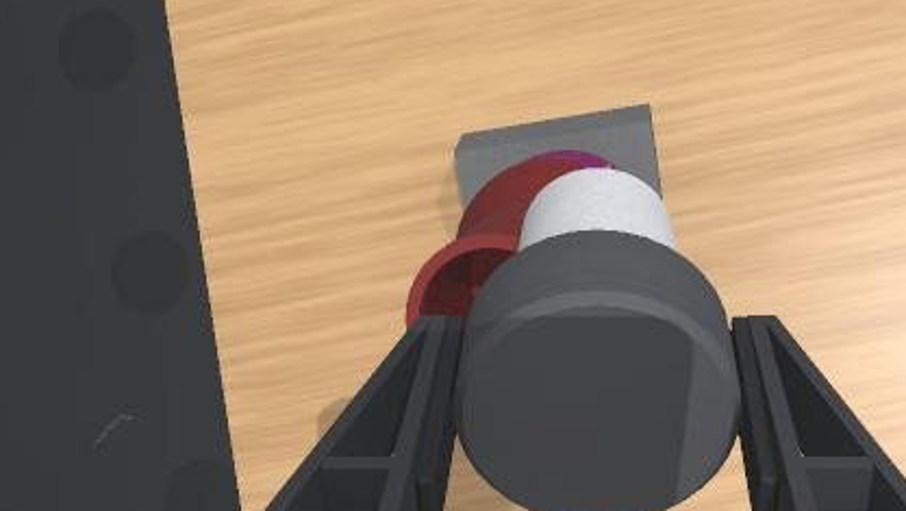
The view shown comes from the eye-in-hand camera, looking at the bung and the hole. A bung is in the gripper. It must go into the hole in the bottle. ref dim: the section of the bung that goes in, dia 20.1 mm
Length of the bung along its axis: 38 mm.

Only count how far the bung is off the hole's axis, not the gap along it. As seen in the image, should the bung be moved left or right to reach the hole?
Left

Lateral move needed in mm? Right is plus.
-15.4 mm

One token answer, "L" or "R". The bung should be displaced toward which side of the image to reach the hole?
L

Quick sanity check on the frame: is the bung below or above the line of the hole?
Above

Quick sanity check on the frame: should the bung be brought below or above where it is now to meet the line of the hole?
Below

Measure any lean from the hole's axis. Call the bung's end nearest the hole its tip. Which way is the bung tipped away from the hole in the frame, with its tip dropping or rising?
rising

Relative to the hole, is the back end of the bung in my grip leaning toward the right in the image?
Yes

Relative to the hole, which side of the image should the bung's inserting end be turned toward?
Right
